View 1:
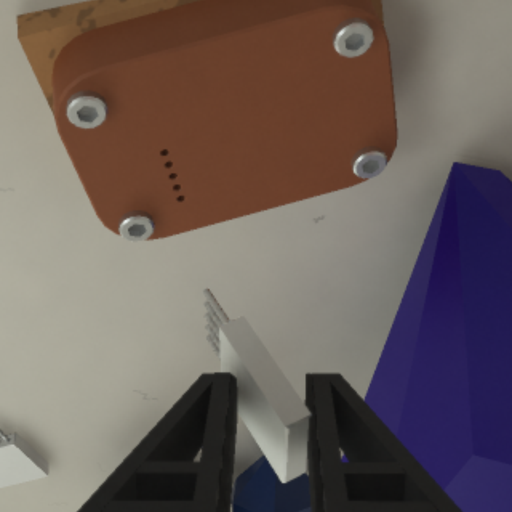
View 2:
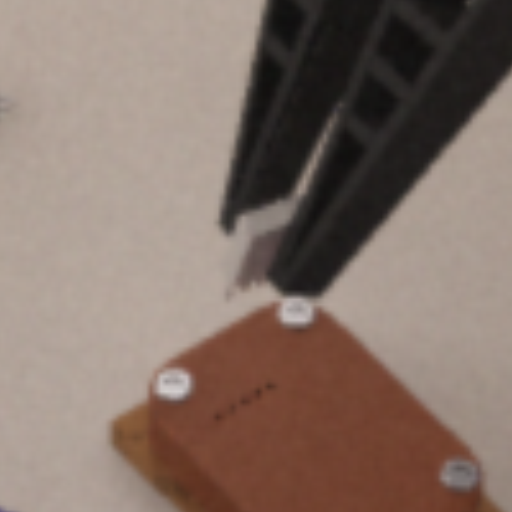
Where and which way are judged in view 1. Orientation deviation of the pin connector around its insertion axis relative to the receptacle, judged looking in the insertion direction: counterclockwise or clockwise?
clockwise
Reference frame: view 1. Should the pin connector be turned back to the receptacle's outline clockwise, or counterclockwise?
counterclockwise
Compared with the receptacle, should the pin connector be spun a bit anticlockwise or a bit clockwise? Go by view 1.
anticlockwise
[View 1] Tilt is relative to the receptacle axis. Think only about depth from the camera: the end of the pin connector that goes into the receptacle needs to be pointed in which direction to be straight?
Away from the camera
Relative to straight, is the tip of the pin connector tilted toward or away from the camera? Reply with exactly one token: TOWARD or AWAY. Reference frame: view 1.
TOWARD
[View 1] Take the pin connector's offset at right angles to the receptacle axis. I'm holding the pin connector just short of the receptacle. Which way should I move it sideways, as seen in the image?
Left.
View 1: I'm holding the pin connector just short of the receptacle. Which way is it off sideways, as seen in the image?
Right.
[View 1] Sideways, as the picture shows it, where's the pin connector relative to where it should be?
Too far right
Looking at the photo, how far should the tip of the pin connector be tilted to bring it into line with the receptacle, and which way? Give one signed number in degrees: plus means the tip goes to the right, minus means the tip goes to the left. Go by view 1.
18°
